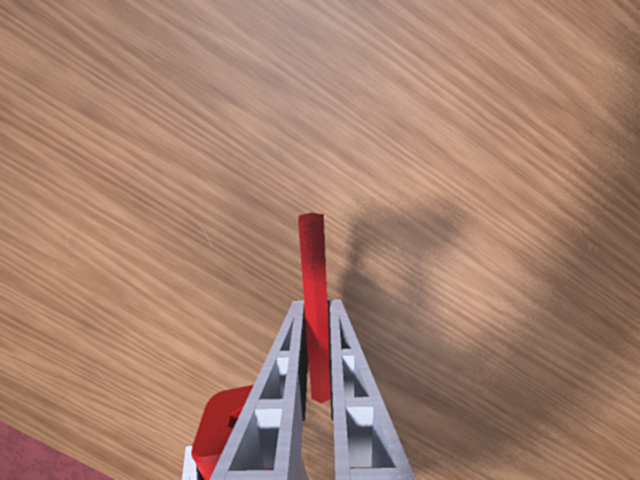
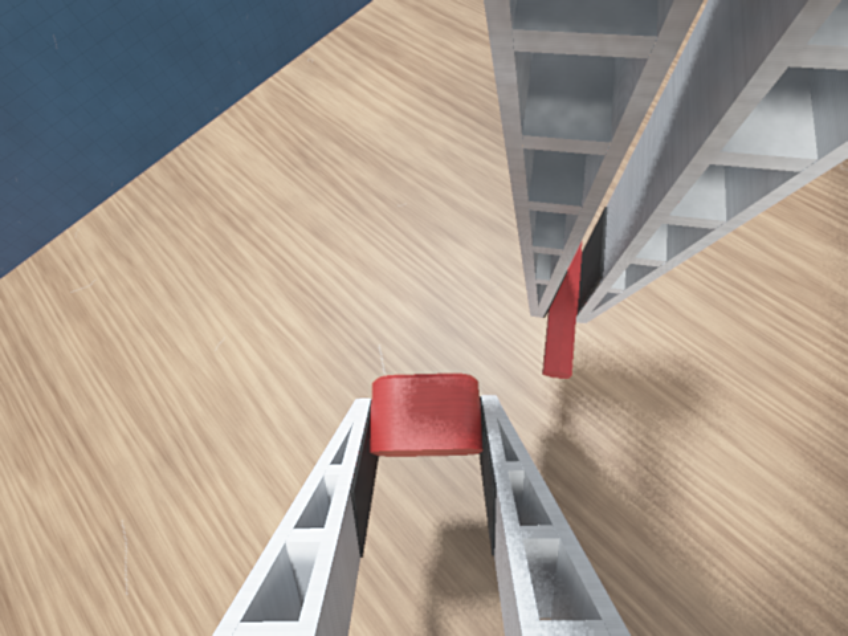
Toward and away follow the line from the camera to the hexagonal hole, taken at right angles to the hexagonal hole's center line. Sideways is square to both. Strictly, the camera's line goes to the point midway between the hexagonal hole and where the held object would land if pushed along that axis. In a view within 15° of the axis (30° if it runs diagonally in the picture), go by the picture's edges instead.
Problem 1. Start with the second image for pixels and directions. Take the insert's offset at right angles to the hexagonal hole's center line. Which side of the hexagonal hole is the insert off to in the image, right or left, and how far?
Right, 29.2 mm

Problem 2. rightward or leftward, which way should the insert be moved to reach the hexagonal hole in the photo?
leftward

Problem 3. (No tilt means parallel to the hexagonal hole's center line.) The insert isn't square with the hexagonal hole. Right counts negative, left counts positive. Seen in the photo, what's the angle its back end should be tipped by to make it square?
11°

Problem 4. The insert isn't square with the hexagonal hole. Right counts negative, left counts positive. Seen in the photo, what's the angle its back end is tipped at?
-11°

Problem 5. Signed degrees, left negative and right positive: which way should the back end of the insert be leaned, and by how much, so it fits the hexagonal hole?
-11°

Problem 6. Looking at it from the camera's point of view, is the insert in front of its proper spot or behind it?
behind

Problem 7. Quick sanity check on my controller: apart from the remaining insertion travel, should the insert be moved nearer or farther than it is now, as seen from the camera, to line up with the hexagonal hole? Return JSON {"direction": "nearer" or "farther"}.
{"direction": "nearer"}

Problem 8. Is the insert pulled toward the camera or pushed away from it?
pushed
